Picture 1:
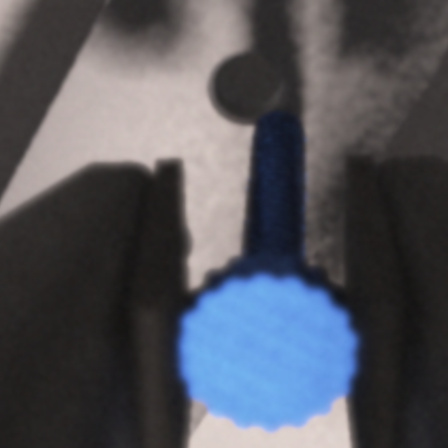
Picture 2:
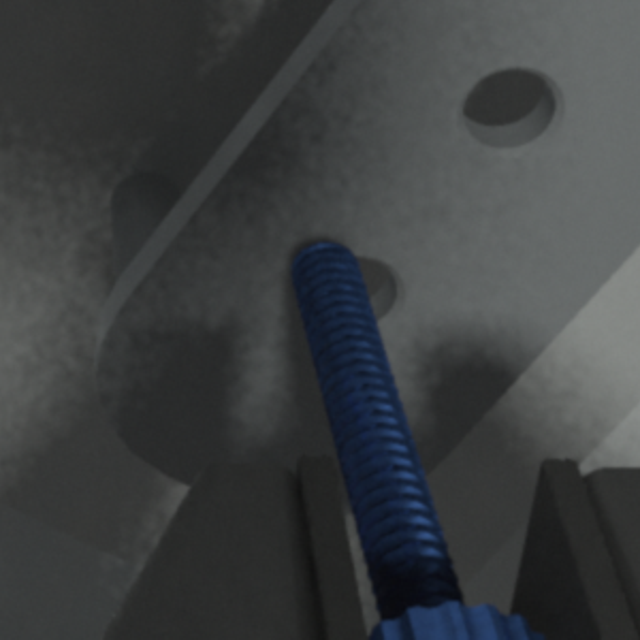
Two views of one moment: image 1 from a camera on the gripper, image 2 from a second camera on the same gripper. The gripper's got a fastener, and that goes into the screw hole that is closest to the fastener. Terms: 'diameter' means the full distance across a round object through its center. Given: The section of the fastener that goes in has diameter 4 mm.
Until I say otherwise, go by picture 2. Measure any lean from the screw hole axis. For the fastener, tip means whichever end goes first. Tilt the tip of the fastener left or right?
Right
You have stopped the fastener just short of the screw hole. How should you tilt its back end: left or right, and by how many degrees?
Left, 2°
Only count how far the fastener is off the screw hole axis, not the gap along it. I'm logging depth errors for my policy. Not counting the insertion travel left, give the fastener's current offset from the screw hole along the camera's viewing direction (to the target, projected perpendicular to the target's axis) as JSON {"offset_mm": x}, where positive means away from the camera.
{"offset_mm": -4}
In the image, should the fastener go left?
No
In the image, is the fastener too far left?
Yes
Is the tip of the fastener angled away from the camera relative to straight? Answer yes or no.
no
